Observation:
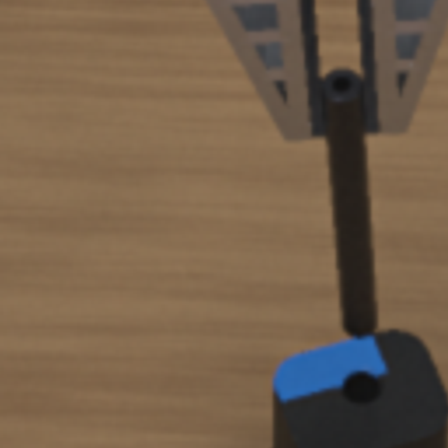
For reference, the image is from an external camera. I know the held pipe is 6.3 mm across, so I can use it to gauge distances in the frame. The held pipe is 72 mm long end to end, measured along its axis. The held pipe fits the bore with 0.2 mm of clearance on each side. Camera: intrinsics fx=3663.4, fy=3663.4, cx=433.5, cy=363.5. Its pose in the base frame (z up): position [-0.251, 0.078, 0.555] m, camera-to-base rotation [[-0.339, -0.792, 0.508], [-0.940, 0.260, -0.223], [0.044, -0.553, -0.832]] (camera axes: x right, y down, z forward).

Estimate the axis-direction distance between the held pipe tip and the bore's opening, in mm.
18

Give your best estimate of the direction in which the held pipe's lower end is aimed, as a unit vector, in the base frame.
[0.04, -0.08, -1.00]

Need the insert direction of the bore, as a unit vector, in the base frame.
[0.00, 0.00, -1.00]

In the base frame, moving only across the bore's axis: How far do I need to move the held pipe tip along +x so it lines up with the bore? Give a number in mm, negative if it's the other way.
-1

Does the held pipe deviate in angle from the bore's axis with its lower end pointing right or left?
right

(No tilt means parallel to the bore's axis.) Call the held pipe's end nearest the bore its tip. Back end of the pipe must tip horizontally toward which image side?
Right

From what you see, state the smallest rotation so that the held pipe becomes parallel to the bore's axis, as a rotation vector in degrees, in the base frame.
[5, 2, 0]

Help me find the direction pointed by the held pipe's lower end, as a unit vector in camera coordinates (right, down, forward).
[0.02, 0.50, 0.87]

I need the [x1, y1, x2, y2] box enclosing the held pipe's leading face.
[341, 306, 378, 338]

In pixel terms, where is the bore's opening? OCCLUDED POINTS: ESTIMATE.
[361, 384]

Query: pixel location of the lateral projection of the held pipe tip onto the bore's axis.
[364, 324]

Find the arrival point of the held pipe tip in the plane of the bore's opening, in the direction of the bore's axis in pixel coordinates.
[357, 382]

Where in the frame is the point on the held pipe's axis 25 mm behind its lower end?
[354, 245]

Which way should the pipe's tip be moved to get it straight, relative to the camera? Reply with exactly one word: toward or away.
toward

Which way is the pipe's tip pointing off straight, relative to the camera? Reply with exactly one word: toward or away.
away

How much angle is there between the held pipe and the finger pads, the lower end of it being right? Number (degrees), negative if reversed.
0

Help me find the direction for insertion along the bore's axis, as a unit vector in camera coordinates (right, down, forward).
[-0.04, 0.55, 0.83]
